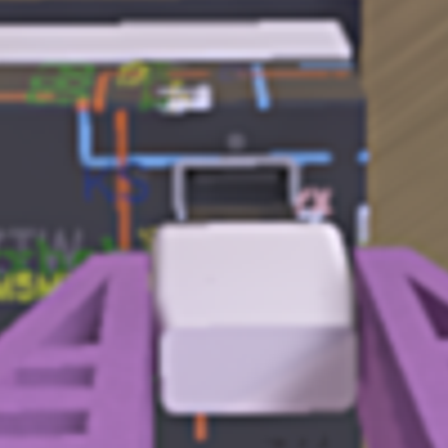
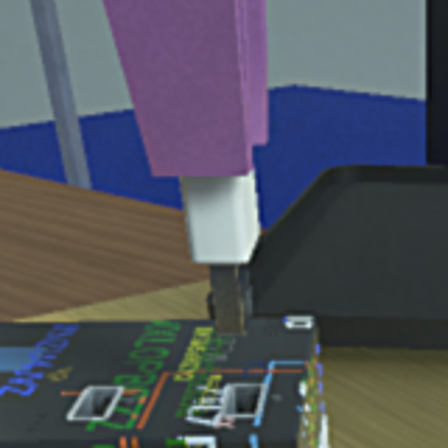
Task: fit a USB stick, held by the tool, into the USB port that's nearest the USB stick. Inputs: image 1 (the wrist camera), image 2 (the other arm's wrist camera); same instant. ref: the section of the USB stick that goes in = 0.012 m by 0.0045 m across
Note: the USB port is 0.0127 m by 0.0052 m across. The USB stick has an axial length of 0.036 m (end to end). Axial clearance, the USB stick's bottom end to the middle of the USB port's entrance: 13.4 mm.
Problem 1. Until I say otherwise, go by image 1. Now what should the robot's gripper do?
It's lined up and straight, so push it straight in.
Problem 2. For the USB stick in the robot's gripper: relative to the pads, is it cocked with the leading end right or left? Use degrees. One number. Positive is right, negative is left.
0
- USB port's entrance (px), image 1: (236, 186)
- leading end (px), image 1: (240, 224)
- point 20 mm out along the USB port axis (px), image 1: (244, 247)
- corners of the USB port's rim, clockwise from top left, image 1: (181, 165), (291, 163), (290, 206), (182, 208)
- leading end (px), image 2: (235, 323)
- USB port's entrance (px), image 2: (244, 399)
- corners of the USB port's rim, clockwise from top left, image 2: (233, 385), (262, 385), (255, 414), (224, 415)
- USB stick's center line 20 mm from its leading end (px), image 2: (220, 195)
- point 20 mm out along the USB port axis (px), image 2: (229, 283)
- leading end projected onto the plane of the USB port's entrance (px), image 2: (244, 399)
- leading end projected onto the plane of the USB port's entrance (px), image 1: (235, 185)
